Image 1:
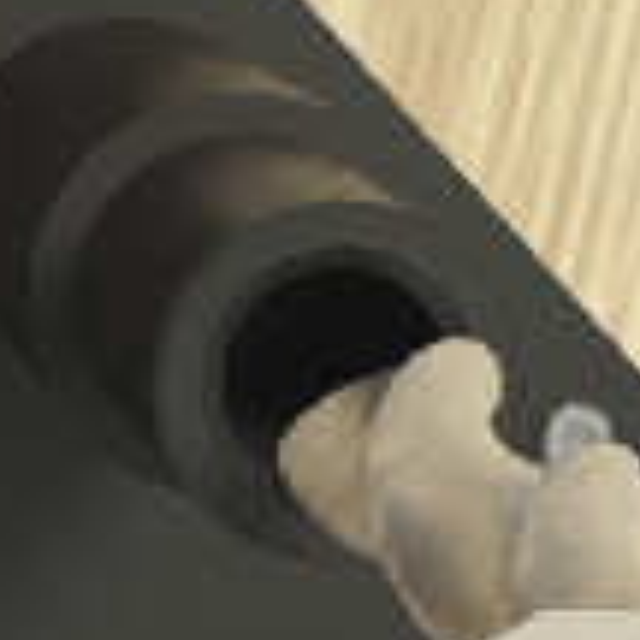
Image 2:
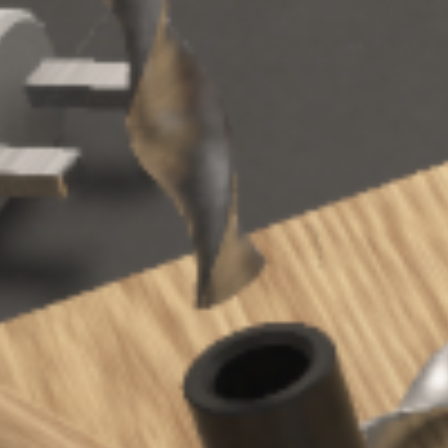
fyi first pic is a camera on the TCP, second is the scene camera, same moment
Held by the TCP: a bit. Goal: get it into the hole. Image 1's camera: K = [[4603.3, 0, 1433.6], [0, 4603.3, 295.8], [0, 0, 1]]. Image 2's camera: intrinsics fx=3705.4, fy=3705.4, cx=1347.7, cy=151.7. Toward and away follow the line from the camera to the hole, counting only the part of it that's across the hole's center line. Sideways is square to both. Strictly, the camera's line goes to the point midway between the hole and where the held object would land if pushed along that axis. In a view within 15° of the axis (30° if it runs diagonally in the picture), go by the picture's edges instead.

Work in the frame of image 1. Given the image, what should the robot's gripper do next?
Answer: It's lined up and straight, so guide it straight in.
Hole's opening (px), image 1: (341, 382)
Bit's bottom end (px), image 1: (389, 423)
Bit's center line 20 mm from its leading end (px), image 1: (495, 515)
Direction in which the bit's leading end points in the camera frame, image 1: [-0.40, -0.14, 0.91]
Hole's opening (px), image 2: (258, 365)
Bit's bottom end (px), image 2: (230, 283)
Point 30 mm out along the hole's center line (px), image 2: (177, 125)
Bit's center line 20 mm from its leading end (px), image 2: (175, 120)
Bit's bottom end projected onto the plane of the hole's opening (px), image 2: (258, 365)
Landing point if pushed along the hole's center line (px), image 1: (341, 381)
